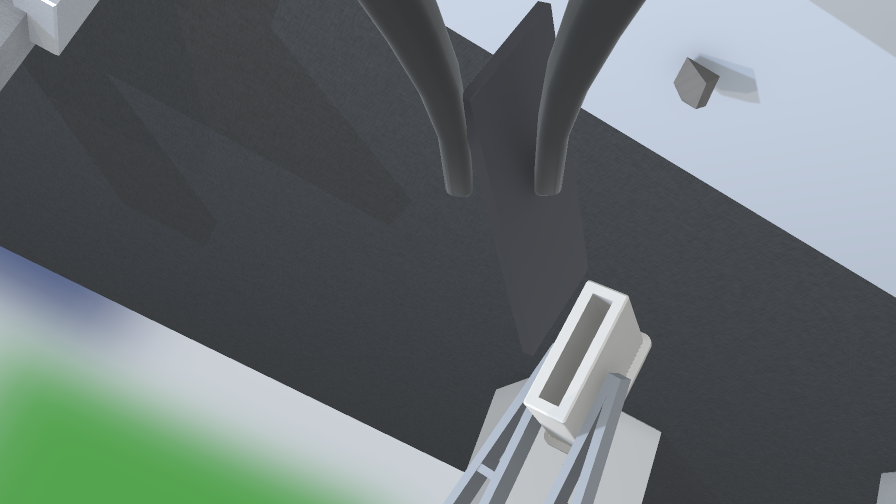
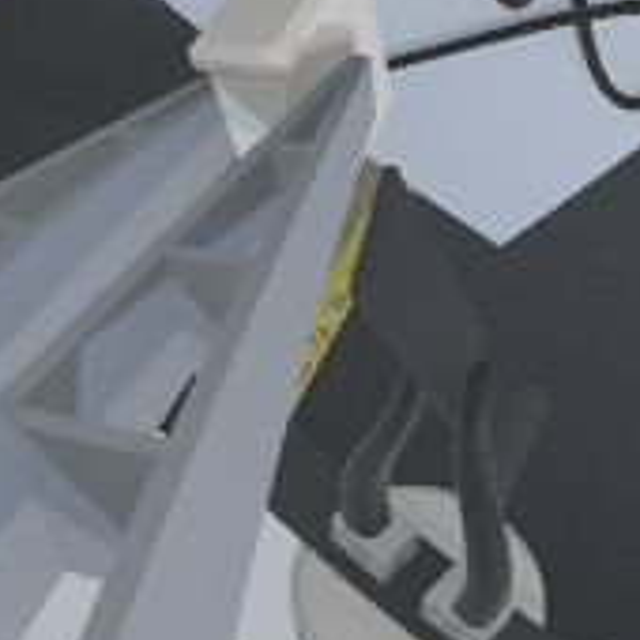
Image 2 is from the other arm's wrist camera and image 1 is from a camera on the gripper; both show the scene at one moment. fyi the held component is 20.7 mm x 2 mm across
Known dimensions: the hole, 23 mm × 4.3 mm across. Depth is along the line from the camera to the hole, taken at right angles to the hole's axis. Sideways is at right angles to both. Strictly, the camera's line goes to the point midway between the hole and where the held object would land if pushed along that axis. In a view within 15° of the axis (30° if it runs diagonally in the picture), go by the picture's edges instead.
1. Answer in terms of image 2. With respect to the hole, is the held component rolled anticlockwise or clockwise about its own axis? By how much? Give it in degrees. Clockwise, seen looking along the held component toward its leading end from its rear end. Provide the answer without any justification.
Anticlockwise, 1°

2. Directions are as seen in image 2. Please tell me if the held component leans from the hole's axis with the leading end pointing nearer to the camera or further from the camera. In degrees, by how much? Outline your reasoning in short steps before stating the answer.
Leading end at (371, 226)
50 mm back along its center line: (459, 366)
If it were straight, that would be at (435, 425)
The difference has a component of 45.1 px further from the camera
At about 4.62 px/mm, that's 45.1 / 4.62 = 9.8 mm
Its rear end leans asin(9.8 / 50) = 11° that way, so its leading end points nearer to the camera
Final answer: Nearer, 11°

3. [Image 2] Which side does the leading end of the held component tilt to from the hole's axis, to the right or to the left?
Left

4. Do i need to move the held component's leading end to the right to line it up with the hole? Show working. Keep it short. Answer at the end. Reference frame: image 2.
Leading end at (371, 226), hole at (332, 159)
Gap along the axis ≈ 13.8 mm
Pushed straight in, it lands at (350, 152)
Its miss has a component of 19.8 px to the right
Scale that way ≈ 7.66 px/mm
Offset = 19.8 / 7.66 = 2.6 mm
Final answer: No

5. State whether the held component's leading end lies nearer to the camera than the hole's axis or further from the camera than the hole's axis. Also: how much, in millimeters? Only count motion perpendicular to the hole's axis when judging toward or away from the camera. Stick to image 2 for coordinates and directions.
Further, 0.5 mm

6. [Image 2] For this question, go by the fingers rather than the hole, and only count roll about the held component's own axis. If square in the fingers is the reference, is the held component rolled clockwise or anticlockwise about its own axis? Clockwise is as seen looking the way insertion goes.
Clockwise
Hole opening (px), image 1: (576, 348)
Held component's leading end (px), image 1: (556, 310)
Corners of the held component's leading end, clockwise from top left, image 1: (578, 266), (588, 269), (533, 356), (523, 352)
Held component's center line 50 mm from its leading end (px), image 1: (514, 96)
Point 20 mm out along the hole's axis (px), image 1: (555, 309)
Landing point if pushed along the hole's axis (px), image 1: (570, 336)

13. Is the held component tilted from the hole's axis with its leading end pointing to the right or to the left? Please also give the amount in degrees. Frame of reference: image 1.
Left, 10°

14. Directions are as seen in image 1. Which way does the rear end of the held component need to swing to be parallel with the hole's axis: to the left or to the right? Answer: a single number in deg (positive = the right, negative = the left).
-10
